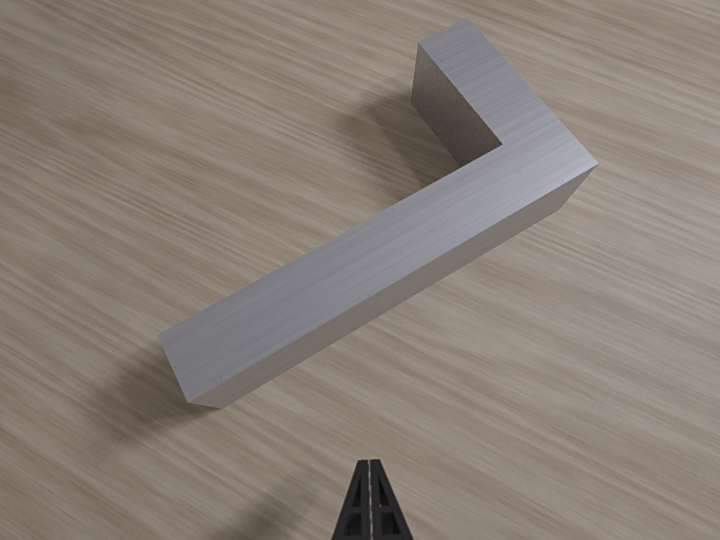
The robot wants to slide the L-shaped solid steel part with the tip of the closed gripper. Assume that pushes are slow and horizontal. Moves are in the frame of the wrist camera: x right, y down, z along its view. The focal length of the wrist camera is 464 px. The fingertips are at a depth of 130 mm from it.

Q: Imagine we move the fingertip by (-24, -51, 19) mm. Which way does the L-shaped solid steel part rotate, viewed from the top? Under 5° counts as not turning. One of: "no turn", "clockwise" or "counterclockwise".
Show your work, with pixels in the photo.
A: The push goes from (369, 471) to (292, 286).
In the photo, it goes mostly up.
The center of mass is at (412, 218). Projected to the push's height, it's at (415, 204).
The push's line passes left of the center of mass.
Pushing up, left of the center of mass, turns it clockwise.
Answer: clockwise

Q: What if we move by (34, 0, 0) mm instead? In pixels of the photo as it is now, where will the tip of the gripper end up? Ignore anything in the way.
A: (489, 471)
